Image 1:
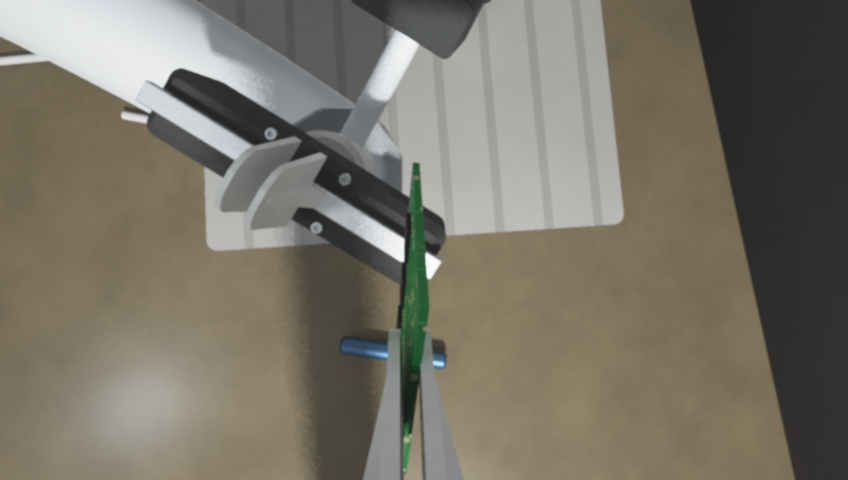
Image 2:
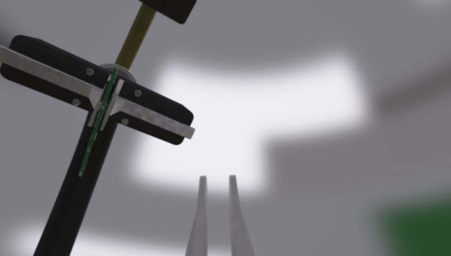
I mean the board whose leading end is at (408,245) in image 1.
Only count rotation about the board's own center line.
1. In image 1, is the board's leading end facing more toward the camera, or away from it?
away
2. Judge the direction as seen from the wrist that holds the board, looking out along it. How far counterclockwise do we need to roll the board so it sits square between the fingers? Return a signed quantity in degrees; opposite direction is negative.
5
